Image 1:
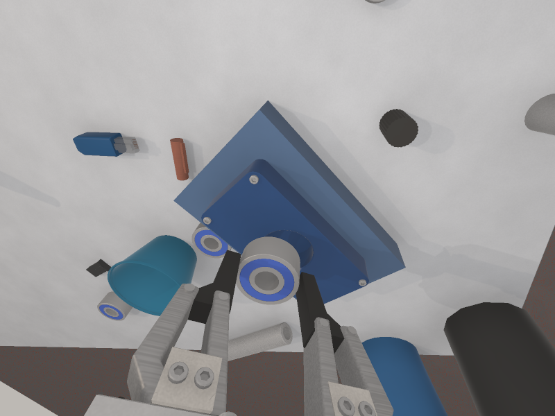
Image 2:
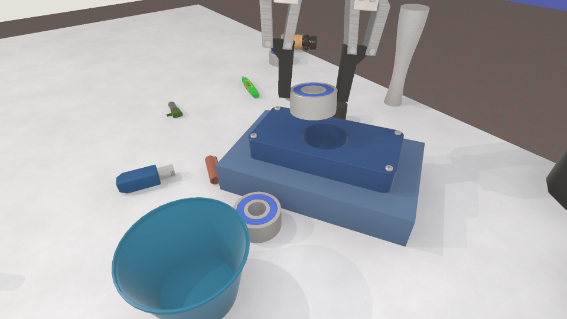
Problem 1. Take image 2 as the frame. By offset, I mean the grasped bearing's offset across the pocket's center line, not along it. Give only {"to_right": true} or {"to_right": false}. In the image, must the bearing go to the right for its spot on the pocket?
{"to_right": true}
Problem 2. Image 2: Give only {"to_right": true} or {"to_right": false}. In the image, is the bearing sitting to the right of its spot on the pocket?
{"to_right": false}
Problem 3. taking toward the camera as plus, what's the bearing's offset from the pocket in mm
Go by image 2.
-4.4 mm
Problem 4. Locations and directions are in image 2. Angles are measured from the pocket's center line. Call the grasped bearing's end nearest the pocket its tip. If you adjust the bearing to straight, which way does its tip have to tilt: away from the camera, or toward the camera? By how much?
Away from the camera, 8 degrees
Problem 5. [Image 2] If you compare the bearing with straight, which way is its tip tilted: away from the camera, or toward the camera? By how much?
Toward the camera, 8 degrees
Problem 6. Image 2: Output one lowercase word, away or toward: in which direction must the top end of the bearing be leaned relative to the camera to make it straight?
toward
